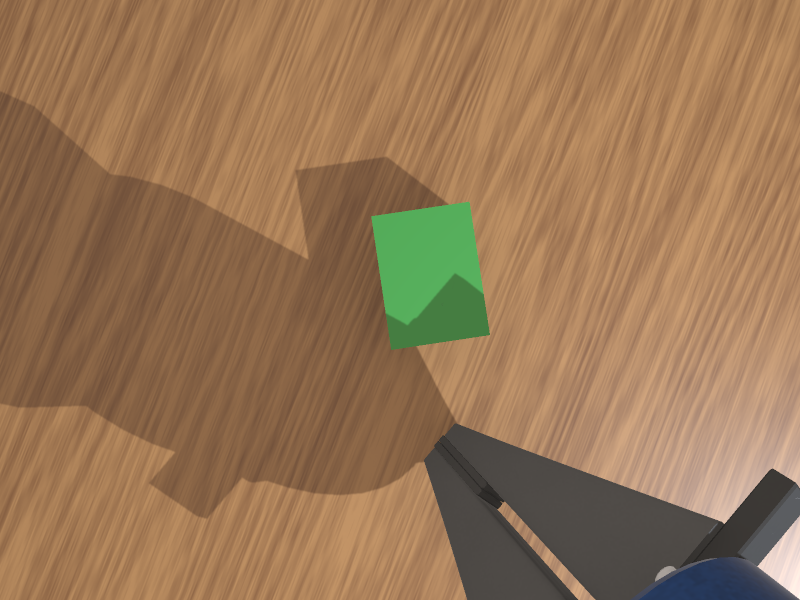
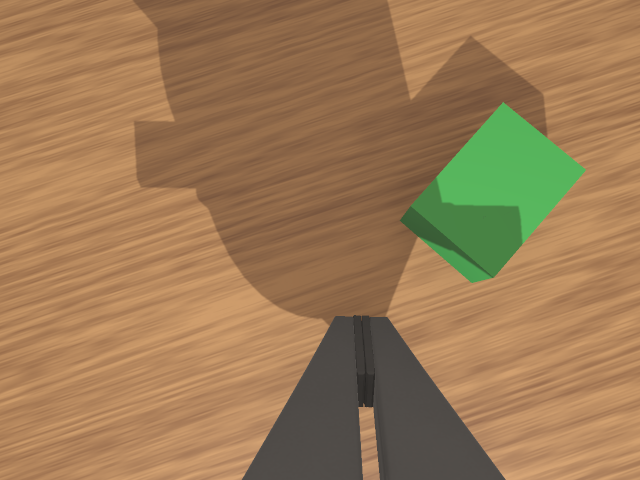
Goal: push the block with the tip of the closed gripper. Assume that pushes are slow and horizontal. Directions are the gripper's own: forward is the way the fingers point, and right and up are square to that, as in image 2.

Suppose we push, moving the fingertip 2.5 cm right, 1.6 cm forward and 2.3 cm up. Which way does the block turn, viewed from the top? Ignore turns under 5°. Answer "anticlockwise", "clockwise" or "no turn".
no turn

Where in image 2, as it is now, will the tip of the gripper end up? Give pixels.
[445, 239]
